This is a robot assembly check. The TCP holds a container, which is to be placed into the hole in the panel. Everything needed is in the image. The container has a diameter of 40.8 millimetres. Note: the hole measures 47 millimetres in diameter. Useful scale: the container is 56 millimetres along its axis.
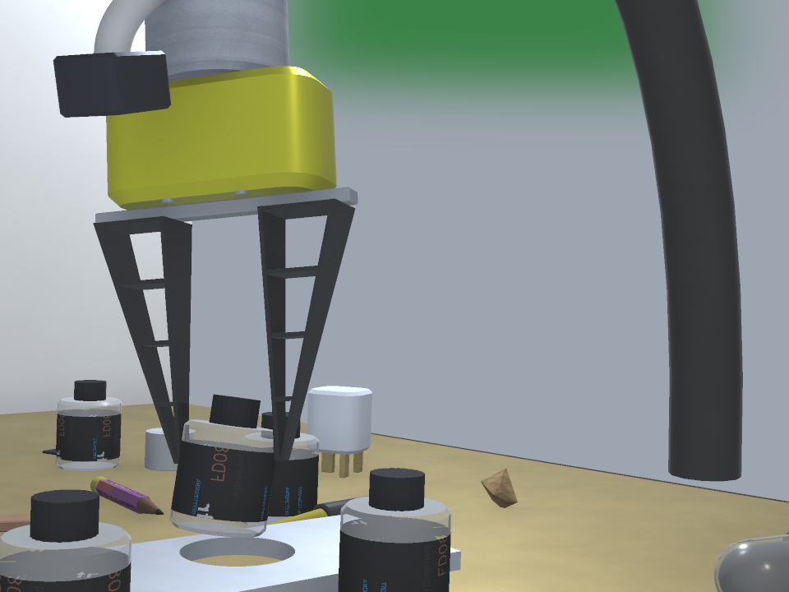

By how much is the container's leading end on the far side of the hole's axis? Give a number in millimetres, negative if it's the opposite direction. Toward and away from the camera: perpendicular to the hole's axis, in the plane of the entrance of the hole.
17
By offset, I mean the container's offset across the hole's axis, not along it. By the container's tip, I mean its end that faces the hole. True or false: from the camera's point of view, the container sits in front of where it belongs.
False
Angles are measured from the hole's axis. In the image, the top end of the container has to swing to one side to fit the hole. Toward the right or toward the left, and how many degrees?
Toward the left, 7°
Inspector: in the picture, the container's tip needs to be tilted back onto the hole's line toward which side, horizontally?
Right
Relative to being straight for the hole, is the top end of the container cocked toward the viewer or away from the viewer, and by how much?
Away from the viewer, 5°
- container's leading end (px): [217, 529]
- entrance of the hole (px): [237, 550]
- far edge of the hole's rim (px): [237, 536]
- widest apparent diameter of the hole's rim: 115 px
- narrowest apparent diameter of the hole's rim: 29 px
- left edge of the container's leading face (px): [173, 524]
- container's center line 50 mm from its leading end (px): [234, 411]
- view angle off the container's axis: 82°
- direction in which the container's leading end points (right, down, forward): [-0.13, 0.99, -0.11]
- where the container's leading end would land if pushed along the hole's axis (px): [216, 540]
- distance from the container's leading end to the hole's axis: 19 mm
